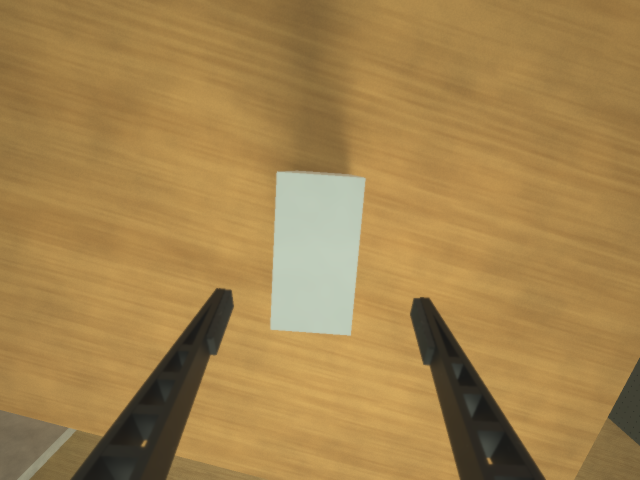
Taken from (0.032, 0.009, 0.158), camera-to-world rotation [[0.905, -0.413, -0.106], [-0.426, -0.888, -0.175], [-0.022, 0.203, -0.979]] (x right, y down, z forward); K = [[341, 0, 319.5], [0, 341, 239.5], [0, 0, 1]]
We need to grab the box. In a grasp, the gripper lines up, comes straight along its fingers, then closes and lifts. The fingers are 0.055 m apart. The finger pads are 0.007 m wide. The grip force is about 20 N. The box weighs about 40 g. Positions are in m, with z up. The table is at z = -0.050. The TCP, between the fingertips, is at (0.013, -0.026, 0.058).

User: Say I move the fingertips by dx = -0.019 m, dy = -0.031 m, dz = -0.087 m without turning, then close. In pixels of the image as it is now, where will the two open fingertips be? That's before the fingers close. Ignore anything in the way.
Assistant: (269, 301) and (364, 305)

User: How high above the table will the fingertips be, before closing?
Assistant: 0.021 m

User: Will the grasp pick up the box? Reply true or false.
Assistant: false

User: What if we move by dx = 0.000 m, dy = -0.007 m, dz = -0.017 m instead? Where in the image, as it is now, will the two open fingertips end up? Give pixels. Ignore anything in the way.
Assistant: (255, 296) and (407, 303)

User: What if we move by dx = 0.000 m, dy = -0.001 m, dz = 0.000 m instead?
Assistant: (234, 300) and (412, 308)

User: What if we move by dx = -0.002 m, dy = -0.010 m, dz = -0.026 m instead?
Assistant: (258, 297) and (399, 303)

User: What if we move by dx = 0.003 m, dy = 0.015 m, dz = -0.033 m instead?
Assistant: (244, 232) and (382, 238)
